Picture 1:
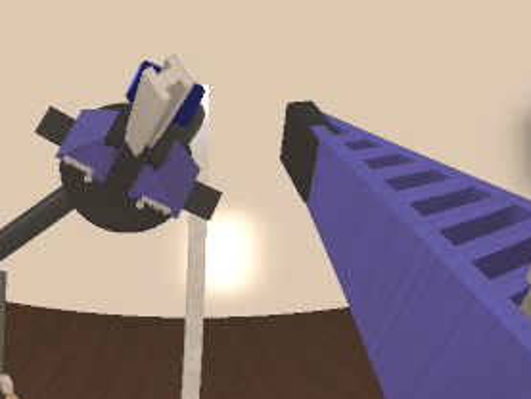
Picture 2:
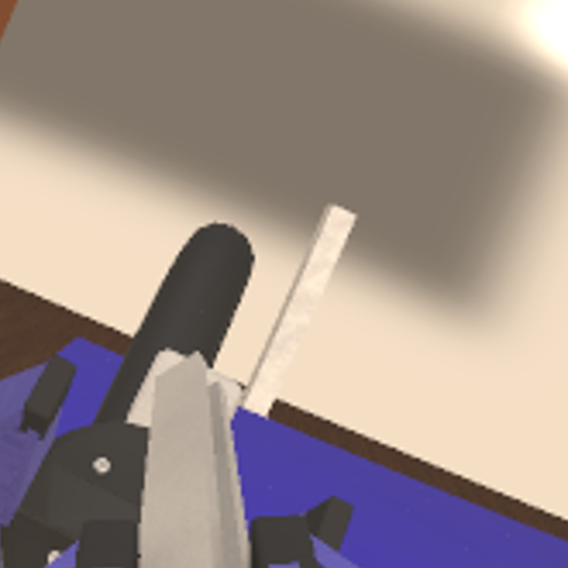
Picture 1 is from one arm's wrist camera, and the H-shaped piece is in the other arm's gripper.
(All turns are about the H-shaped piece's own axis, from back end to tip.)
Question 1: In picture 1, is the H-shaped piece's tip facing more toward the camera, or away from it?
Toward
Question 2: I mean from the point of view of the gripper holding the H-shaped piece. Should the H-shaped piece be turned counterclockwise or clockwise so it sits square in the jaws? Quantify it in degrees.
32 degrees clockwise
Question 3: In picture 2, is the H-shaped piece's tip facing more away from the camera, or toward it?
Away
